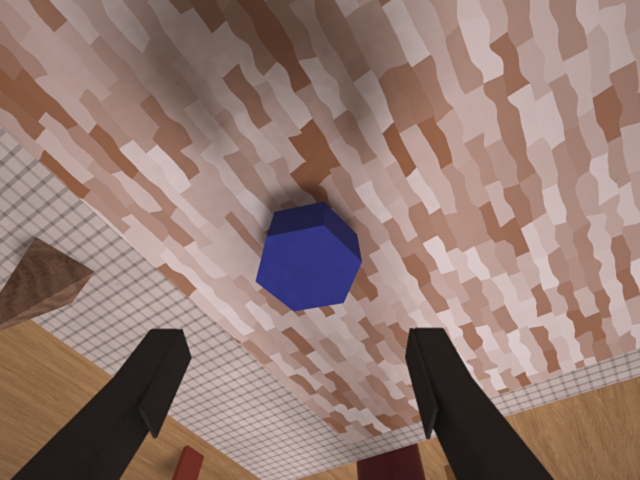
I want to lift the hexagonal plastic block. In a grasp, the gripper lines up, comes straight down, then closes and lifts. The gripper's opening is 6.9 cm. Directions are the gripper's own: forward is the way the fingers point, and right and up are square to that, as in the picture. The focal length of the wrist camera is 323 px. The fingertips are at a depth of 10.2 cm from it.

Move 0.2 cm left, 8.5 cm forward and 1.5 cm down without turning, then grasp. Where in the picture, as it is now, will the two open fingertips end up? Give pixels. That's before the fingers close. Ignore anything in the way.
(244, 244) and (366, 243)

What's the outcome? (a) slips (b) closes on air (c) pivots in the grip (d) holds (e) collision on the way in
d

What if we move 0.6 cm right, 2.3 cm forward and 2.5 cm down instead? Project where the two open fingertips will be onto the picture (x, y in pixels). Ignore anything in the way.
(236, 341) and (402, 341)

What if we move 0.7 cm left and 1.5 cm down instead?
(178, 374) and (381, 374)
